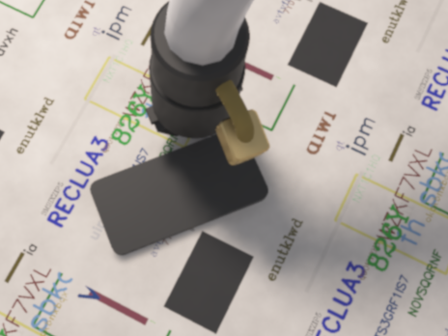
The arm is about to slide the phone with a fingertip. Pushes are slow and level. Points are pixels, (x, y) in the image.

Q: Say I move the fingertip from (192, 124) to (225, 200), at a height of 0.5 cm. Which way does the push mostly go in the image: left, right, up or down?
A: down

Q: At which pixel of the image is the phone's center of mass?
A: (178, 190)

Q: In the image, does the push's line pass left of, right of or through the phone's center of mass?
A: Right of it

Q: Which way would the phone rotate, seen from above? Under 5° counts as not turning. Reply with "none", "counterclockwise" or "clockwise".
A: clockwise
